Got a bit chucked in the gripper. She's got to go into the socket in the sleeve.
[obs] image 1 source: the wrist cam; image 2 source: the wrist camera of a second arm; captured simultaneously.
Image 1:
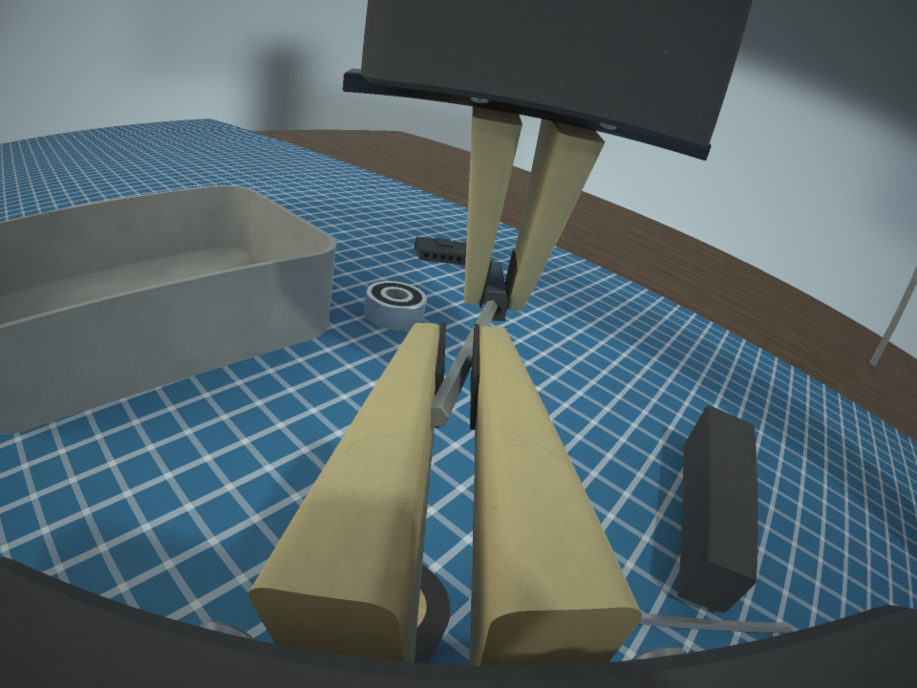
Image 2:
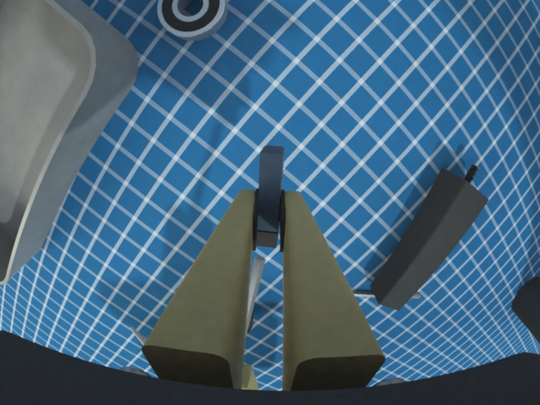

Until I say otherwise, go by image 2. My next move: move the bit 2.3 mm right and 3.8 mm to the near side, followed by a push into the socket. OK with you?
No. That move goes the wrong way. Swing the bit's rear end 10° right and 14° to the far side, pivoting on its tip. Turn it 23° counterclockwise, as seen from its rear end. Move the bit 2.3 mm right and 3.8 mm to the far side. Then guide it straight in.
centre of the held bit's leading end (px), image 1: (491, 306)
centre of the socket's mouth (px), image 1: (495, 310)
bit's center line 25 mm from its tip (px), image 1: (481, 325)
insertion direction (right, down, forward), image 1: [0.04, -0.52, 0.85]
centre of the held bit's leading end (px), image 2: (260, 257)
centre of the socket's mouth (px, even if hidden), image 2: (267, 241)
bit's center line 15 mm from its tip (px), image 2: (251, 293)
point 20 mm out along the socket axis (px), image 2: (265, 283)
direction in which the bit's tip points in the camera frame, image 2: [0.23, -0.96, -0.17]
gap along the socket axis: 4.7 mm
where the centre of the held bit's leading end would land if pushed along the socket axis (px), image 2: (260, 246)
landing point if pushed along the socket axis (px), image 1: (490, 299)
